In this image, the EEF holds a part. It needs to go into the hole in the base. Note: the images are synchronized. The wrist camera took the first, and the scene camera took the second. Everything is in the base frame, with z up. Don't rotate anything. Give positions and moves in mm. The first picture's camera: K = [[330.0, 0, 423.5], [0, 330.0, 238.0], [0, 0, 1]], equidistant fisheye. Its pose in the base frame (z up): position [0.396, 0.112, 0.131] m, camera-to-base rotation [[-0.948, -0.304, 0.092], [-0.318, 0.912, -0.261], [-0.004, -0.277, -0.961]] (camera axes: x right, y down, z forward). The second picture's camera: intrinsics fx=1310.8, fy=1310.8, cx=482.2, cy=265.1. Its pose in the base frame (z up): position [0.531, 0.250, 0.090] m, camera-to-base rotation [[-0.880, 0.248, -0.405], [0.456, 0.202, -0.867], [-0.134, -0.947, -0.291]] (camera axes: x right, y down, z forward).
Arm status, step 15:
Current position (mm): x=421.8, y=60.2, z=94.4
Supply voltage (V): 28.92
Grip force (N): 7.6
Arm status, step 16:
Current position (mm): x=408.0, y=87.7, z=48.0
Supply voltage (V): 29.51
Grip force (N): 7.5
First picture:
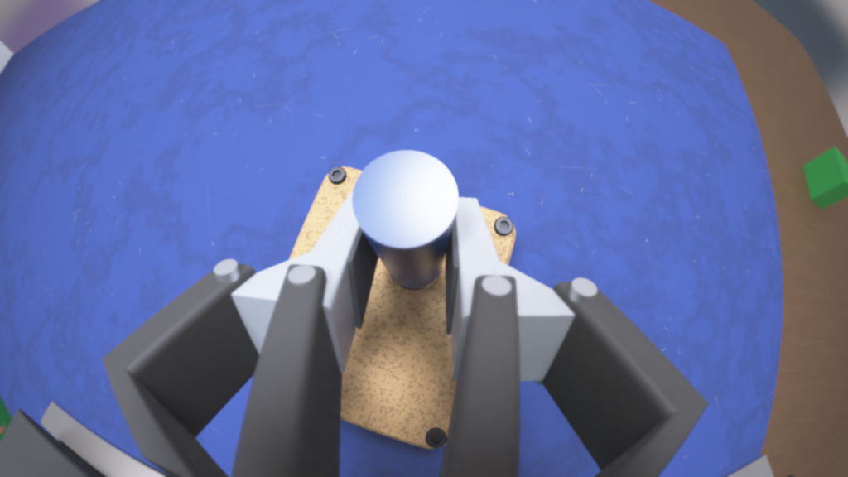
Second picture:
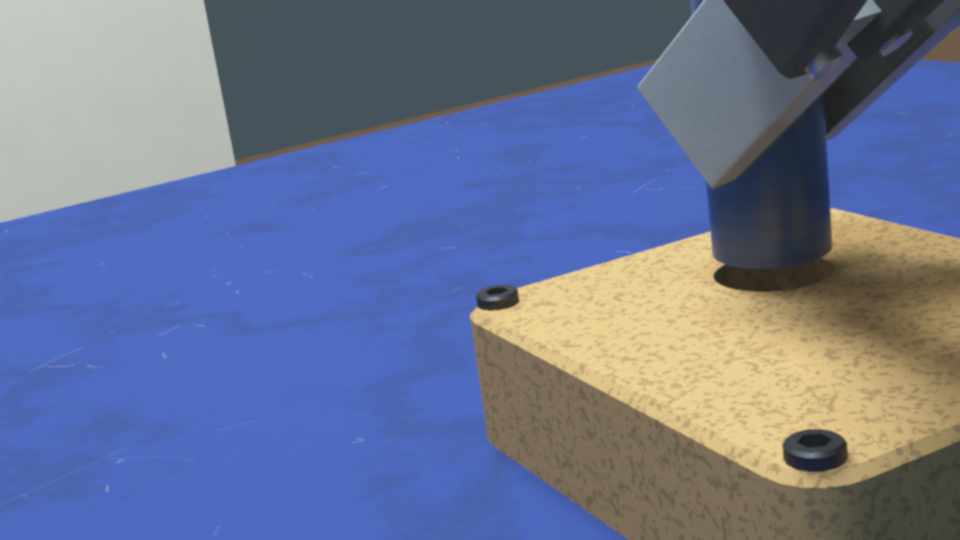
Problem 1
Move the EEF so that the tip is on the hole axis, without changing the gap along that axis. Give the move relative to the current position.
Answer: x=0.0, y=0.0, z=0.0
